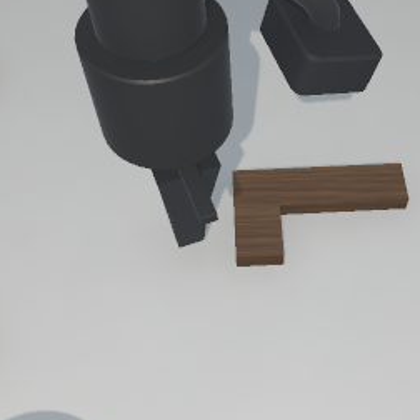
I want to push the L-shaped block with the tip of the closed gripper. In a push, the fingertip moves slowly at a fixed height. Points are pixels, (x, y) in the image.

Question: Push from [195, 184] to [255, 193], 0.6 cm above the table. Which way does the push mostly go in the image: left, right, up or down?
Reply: right

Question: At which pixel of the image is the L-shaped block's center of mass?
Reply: [304, 200]

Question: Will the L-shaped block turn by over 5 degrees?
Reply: No.
